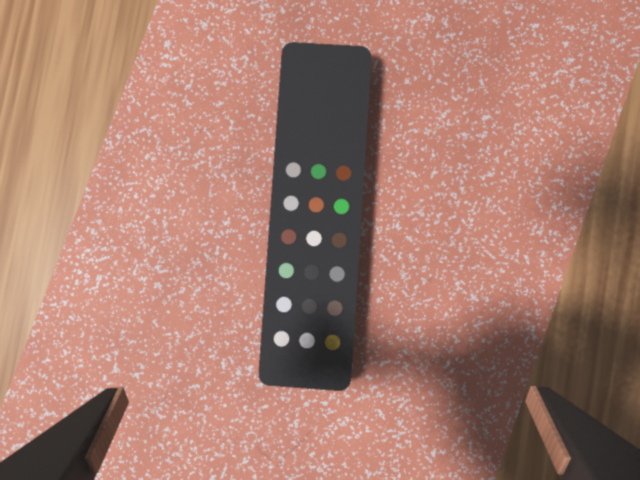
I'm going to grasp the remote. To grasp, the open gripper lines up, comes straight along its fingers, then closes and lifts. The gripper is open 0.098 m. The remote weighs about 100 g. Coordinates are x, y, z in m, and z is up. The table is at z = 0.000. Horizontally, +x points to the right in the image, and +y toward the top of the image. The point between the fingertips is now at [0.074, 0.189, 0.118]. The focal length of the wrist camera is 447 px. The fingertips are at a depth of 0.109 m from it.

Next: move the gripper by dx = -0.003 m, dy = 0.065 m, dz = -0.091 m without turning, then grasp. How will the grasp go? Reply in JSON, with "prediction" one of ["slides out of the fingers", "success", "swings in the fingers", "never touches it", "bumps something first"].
{"prediction": "never touches it"}

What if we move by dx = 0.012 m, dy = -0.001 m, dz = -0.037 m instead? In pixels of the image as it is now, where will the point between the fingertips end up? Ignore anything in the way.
[363, 364]

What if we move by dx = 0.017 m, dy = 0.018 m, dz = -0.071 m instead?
[368, 295]

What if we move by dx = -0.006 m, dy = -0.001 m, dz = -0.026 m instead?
[306, 372]
